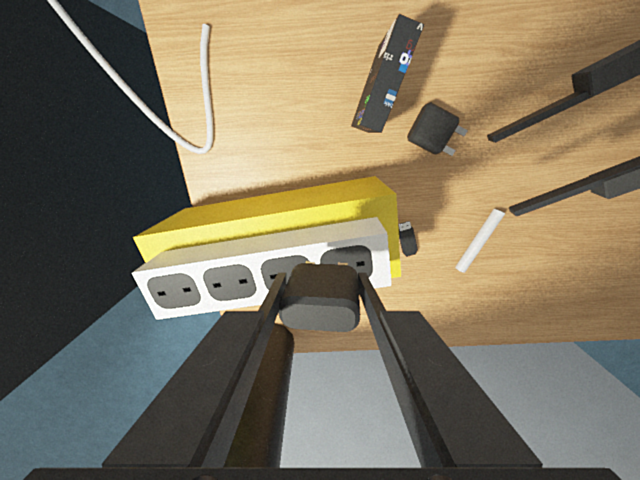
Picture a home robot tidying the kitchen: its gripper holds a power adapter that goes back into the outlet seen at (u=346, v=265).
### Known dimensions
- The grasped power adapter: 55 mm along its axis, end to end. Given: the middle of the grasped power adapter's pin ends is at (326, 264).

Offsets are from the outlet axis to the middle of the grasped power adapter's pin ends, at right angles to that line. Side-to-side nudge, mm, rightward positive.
14.6 mm
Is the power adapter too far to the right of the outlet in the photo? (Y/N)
N
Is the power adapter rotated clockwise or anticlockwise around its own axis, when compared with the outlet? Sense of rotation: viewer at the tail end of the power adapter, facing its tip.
Clockwise
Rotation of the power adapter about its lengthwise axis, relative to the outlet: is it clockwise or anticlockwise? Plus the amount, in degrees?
10° clockwise
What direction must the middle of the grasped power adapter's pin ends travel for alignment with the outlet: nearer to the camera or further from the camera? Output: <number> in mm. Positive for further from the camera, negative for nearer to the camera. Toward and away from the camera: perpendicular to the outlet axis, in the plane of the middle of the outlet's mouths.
14.9
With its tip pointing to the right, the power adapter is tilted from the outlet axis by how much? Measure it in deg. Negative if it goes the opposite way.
5
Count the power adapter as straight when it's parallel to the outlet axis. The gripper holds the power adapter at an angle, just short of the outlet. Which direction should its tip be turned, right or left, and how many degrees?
Left, 5 degrees
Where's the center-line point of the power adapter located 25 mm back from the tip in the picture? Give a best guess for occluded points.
(323, 284)
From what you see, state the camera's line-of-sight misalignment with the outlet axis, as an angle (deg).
29
